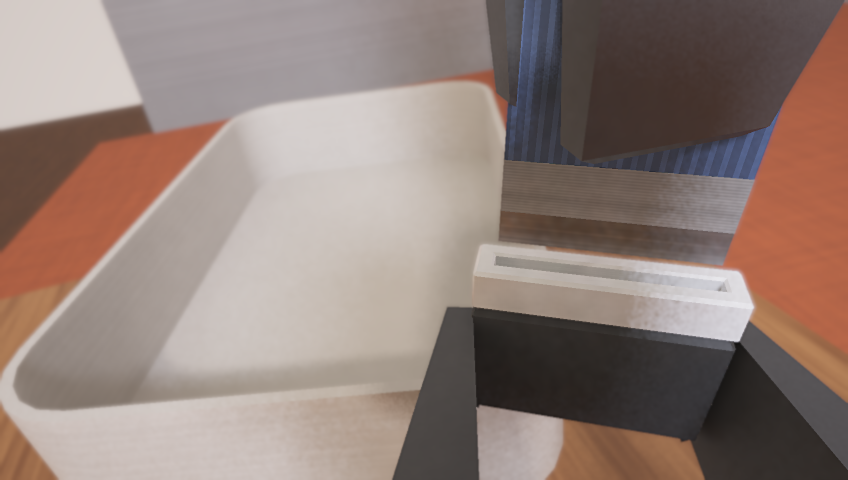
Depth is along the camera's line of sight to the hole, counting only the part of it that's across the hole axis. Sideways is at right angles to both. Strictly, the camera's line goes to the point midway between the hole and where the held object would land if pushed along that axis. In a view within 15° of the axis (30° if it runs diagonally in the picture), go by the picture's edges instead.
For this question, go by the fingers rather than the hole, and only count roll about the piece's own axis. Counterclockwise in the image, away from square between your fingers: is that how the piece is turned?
No
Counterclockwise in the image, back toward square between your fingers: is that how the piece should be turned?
Yes
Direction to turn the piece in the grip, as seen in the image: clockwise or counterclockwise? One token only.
counterclockwise
